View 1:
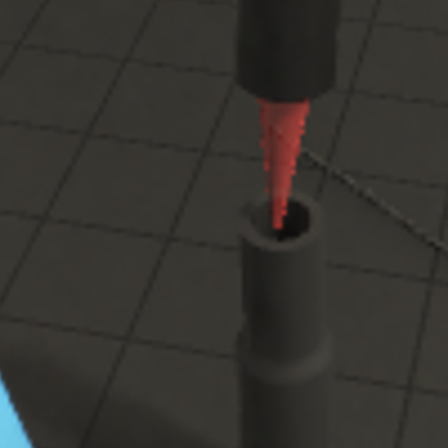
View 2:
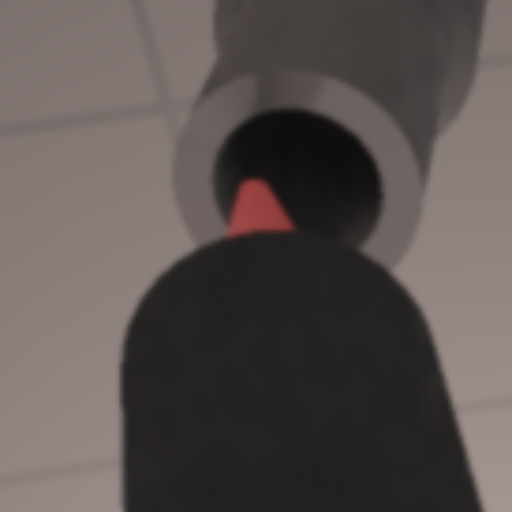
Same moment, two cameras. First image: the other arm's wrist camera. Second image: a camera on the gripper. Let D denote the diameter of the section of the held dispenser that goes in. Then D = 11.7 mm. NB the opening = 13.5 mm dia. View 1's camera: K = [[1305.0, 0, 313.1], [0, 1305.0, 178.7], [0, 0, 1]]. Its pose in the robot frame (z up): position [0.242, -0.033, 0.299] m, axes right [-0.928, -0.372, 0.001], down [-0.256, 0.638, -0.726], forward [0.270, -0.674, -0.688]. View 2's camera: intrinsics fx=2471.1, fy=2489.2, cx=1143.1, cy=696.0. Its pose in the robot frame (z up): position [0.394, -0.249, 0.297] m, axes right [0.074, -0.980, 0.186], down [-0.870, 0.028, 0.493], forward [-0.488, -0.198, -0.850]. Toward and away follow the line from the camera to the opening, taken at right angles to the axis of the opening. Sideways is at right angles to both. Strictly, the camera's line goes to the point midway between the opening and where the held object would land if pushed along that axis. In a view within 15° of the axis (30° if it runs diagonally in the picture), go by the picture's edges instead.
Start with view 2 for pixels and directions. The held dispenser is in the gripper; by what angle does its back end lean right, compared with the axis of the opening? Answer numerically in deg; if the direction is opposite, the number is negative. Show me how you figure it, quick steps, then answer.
Tip at (254, 194)
50 mm back along its center line: (293, 443)
If it were straight, that would be at (161, 445)
The difference has a component of 124.2 px right
At about 16.49 px/mm, that's 124.2 / 16.49 = 7.5 mm
Its back end leans asin(7.5 / 50) = 9° that way, so its tip points left
So: 9
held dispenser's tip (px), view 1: (275, 224)
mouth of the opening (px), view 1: (281, 219)
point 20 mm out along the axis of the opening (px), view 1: (280, 153)
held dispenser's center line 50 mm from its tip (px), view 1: (288, 25)
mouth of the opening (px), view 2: (298, 189)
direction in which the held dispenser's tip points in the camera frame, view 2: [-0.34, -0.49, 0.80]
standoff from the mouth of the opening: 1.4 mm
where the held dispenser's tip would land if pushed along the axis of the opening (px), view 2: (256, 188)
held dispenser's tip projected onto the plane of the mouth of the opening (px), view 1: (276, 228)
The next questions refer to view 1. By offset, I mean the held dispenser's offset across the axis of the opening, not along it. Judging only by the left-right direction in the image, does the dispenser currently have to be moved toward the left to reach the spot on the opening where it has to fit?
No
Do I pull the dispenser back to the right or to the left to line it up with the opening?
right
